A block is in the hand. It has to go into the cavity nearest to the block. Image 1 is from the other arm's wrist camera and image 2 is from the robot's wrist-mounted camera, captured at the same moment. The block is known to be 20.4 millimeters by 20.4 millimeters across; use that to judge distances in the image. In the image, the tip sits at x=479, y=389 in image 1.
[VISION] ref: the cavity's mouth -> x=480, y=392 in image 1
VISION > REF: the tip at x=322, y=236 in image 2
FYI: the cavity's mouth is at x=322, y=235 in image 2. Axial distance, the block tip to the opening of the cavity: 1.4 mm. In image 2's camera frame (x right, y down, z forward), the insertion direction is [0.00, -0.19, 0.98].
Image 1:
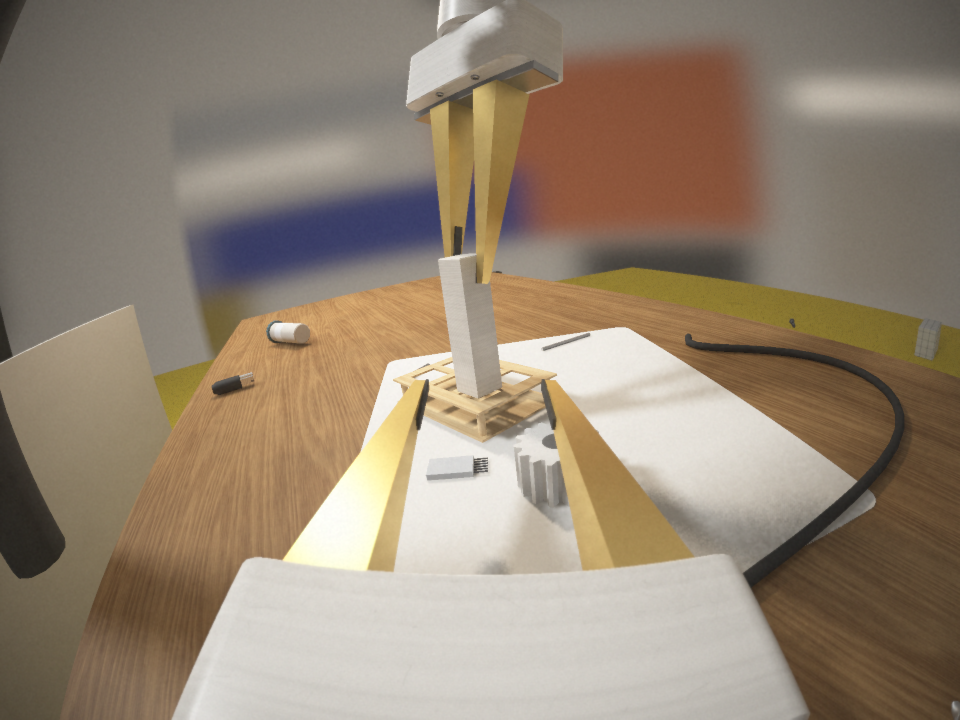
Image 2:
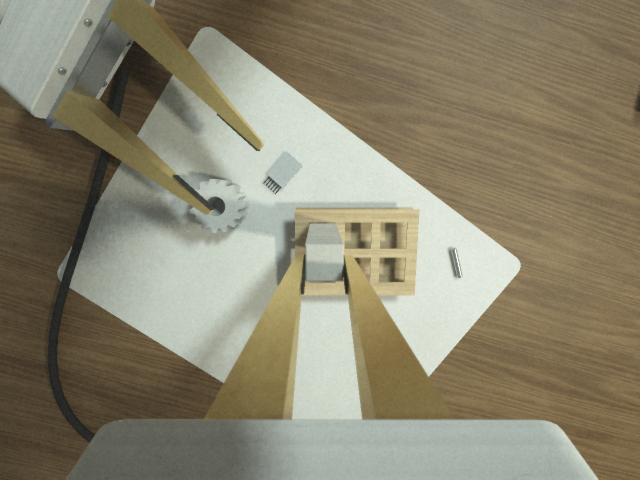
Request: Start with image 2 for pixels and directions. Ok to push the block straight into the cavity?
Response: Yes. It's lined up and straight, so slide it straight in.
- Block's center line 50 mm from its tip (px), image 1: x=469, y=313
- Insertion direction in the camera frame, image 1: [0.12, 0.94, 0.32]
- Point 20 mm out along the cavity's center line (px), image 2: x=322, y=240
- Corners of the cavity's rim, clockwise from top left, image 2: x=309, y=222, x=336, y=222, x=335, y=249, x=309, y=249
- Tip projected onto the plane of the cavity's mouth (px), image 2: x=322, y=235
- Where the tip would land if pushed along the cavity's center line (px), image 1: x=480, y=392
